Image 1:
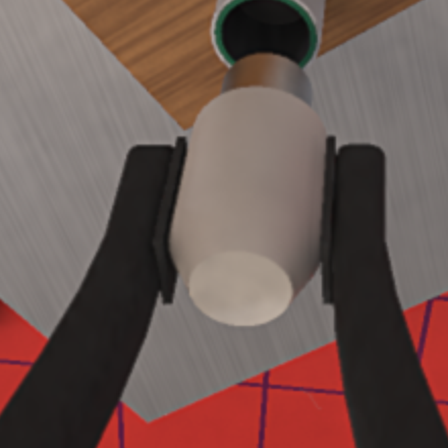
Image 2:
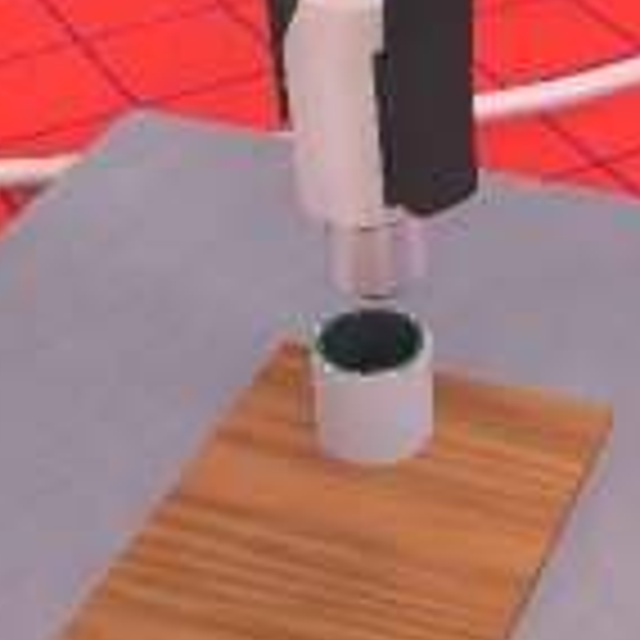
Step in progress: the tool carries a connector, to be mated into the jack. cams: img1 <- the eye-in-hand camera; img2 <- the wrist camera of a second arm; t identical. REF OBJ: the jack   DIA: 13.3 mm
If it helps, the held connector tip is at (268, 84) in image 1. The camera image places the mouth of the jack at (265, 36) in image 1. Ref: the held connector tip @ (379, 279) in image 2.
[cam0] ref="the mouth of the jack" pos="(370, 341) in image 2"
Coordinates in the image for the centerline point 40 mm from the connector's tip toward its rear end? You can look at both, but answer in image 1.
(242, 277)
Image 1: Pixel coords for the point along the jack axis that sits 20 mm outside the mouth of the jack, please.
(251, 117)
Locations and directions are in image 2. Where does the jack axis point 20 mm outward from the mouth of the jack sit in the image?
(361, 216)
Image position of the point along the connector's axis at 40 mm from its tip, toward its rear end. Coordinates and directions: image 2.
(353, 4)
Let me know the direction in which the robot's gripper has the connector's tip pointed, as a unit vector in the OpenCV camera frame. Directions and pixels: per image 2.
[0.03, 0.82, 0.58]
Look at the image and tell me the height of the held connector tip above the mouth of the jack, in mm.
8.4 mm
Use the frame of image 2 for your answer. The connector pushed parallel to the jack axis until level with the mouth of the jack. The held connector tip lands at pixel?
(382, 330)
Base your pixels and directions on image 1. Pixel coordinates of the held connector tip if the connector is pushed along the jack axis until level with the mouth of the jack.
(273, 52)
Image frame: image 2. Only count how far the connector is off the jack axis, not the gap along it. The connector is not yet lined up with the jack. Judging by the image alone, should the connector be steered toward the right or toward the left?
Toward the left
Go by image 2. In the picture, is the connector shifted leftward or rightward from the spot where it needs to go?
It's shifted rightward.
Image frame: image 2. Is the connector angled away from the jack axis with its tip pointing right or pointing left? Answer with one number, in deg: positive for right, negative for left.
1
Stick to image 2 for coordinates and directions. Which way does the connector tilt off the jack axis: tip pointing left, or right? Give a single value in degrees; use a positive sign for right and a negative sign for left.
1
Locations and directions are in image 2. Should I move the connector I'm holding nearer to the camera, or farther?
I should move it nearer.
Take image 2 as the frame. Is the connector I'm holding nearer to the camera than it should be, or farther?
It's farther than it should be.
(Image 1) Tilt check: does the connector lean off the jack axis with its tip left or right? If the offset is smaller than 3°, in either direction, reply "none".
none
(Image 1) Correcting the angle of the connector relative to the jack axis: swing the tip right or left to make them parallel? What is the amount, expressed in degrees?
right, 1°
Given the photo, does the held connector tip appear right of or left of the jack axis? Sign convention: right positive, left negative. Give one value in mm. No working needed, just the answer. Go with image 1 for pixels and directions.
1.5
